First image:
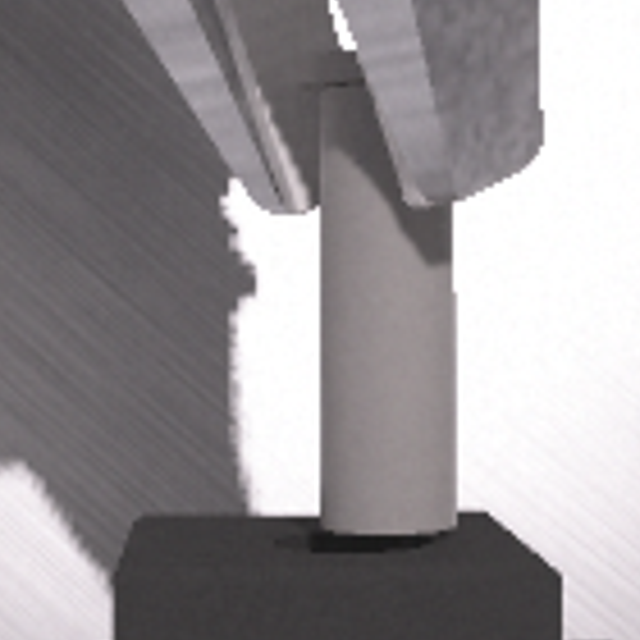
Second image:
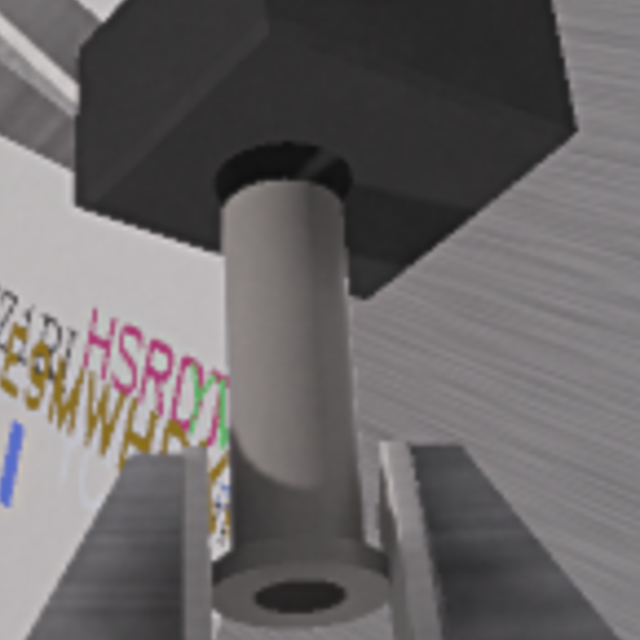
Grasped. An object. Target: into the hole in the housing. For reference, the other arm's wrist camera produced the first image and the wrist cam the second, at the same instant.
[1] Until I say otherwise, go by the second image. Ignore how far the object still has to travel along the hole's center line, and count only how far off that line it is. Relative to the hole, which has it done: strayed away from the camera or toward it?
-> away

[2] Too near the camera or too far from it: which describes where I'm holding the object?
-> Too far from it.

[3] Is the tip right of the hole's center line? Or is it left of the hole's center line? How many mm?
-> 0.2 mm left

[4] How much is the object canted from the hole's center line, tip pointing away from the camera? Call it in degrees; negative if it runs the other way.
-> 0
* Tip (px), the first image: (387, 525)
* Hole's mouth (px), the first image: (352, 542)
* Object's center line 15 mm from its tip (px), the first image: (387, 318)
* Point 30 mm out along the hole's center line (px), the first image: (351, 121)
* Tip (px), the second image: (282, 213)
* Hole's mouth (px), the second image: (283, 183)
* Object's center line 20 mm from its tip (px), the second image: (293, 430)
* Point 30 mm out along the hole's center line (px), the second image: (301, 522)
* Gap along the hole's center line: 0.9 mm
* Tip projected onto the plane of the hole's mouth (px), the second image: (282, 204)
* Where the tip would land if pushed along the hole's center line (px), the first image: (387, 538)

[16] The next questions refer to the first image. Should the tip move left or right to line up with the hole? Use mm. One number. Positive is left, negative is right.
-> 2.4
